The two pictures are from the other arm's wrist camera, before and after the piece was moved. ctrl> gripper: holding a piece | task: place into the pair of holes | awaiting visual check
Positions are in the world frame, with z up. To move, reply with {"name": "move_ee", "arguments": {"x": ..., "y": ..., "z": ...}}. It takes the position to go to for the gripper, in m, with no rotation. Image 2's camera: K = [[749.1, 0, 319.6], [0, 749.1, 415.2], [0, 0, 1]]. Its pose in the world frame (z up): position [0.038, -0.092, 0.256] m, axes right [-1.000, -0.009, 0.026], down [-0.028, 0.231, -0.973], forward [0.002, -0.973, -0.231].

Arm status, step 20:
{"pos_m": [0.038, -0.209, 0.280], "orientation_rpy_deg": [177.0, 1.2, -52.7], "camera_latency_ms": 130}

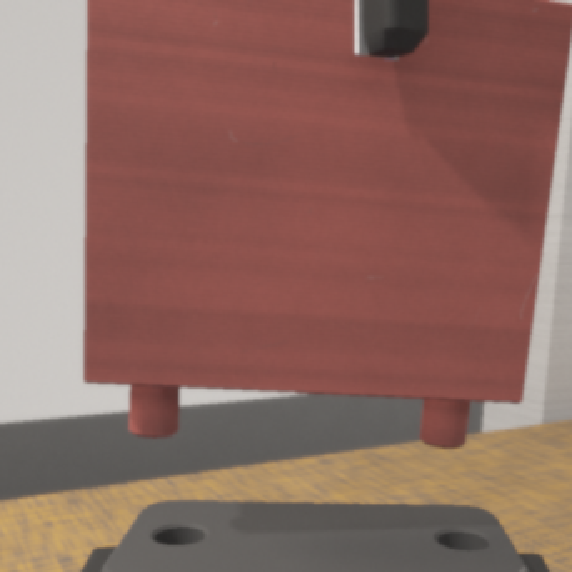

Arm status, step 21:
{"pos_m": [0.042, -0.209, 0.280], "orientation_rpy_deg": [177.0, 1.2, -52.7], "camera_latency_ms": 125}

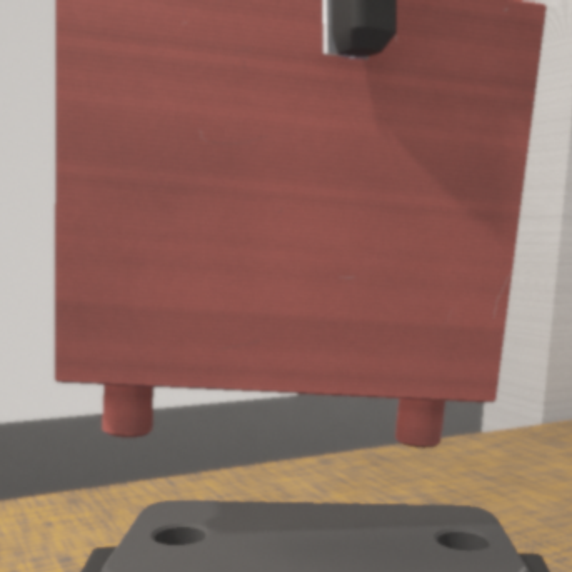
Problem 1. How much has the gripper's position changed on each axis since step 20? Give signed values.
[0.004, 0.000, 0.000]

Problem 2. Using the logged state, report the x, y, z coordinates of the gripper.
[0.042, -0.209, 0.280]

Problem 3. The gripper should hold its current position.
{"name": "move_ee", "arguments": {"x": 0.042, "y": -0.209, "z": 0.280}}

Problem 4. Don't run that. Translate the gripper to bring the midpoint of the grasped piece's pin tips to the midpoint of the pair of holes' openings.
{"name": "move_ee", "arguments": {"x": 0.034, "y": -0.209, "z": 0.263}}
